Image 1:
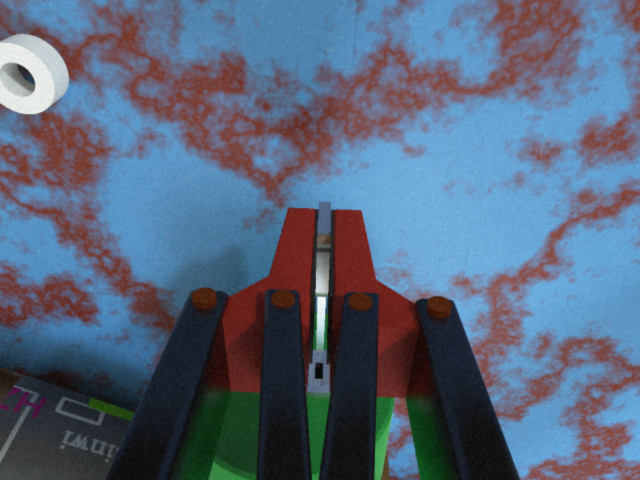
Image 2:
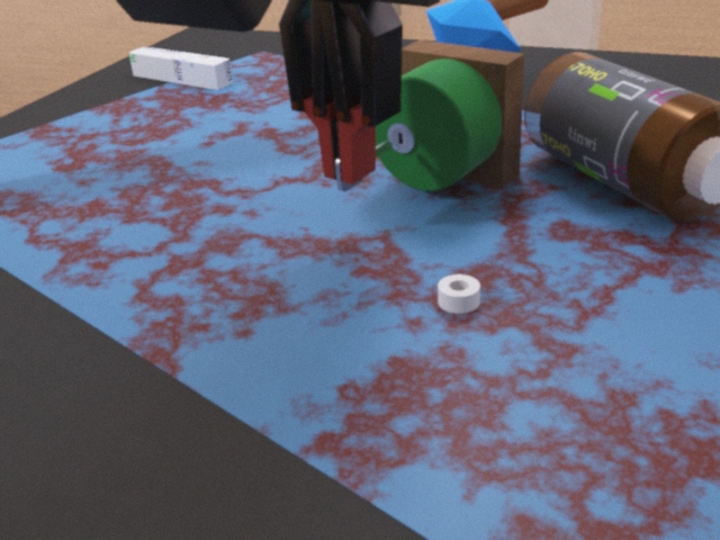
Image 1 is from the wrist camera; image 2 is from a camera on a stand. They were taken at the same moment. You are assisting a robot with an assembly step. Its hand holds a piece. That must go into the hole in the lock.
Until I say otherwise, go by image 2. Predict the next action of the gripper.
It's lined up and straight, so push it straight in.
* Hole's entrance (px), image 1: [319, 370]
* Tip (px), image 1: [319, 349]
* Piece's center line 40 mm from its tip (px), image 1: [323, 243]
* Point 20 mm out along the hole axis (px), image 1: [320, 325]
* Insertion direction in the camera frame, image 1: [-0.02, 0.81, 0.58]
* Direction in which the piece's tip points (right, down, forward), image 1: [-0.03, 0.81, 0.58]
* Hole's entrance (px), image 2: [400, 138]
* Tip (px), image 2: [390, 144]
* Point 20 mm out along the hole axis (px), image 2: [380, 150]
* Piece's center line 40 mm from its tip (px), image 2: [348, 170]
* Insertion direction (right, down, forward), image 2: [0.58, -0.44, 0.68]
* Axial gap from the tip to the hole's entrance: 10 mm
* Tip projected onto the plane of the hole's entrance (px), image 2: [400, 138]
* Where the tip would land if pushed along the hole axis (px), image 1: [319, 371]
